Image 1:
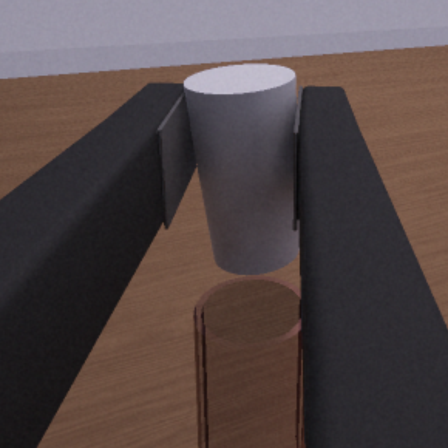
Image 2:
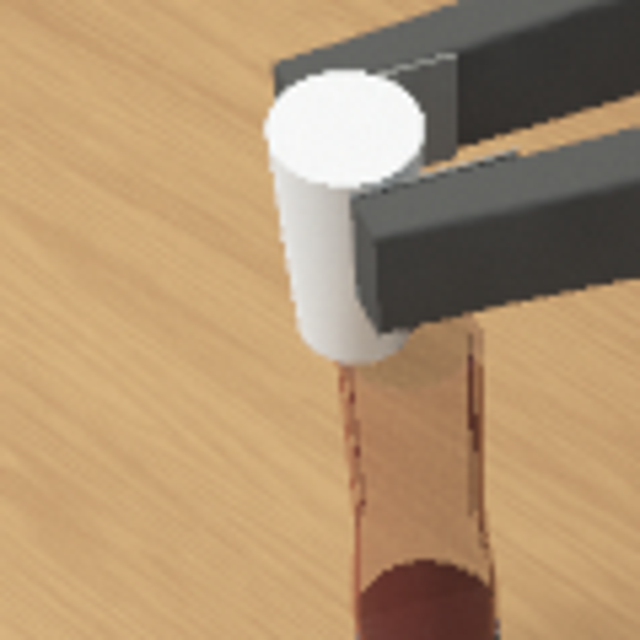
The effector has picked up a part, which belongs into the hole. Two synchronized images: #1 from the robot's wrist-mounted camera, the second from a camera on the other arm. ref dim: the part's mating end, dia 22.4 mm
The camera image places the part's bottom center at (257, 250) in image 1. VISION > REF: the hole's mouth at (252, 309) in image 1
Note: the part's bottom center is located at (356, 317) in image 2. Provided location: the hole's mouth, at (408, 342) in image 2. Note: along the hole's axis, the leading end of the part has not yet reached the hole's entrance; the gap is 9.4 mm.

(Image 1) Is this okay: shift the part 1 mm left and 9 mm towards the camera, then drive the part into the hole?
Not yet. Tilt the part's upper end 5.0° right, pivoting on its bottom. Then make that move, and guide it straight in.
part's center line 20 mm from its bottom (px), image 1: (249, 173)
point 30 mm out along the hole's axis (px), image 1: (252, 189)
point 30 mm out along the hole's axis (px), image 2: (400, 208)
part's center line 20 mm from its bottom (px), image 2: (351, 234)
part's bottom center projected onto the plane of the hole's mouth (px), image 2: (360, 357)
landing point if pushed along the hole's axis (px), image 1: (257, 284)
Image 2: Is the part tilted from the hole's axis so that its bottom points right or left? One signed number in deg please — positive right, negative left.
-1.4
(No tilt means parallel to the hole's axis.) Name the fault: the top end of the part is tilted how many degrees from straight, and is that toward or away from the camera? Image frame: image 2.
4.9 degrees toward the camera
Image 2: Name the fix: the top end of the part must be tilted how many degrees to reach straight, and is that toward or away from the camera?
4.9 degrees away from the camera
